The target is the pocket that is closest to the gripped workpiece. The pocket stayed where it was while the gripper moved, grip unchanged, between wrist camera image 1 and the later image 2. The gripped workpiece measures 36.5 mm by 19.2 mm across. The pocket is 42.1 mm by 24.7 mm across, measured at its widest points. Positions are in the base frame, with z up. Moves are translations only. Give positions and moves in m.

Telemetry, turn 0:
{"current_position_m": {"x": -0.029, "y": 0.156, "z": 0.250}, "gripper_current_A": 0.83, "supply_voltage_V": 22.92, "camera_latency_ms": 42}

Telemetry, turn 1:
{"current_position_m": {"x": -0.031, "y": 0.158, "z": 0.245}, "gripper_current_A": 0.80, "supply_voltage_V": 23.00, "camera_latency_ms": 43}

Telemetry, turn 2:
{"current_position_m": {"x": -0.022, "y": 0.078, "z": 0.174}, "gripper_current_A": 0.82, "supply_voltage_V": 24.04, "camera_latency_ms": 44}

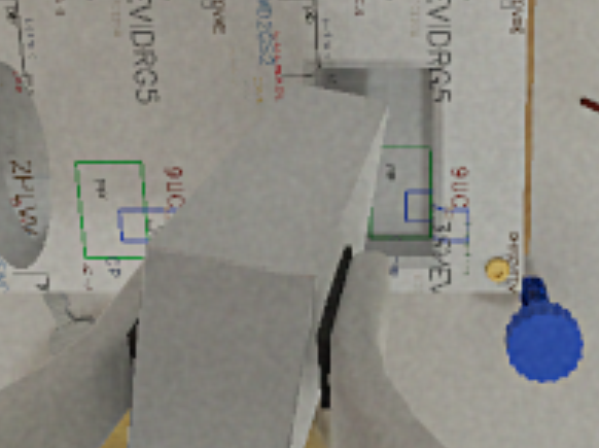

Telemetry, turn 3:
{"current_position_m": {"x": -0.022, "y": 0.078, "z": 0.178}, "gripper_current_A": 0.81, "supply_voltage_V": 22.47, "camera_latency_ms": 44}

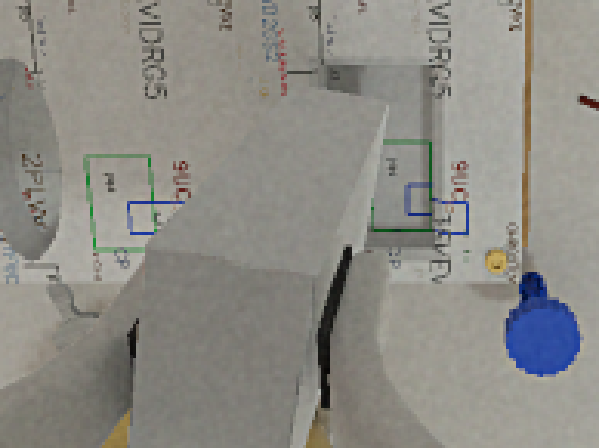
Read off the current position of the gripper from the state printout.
{"x": -0.022, "y": 0.078, "z": 0.178}
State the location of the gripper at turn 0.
{"x": -0.029, "y": 0.156, "z": 0.250}
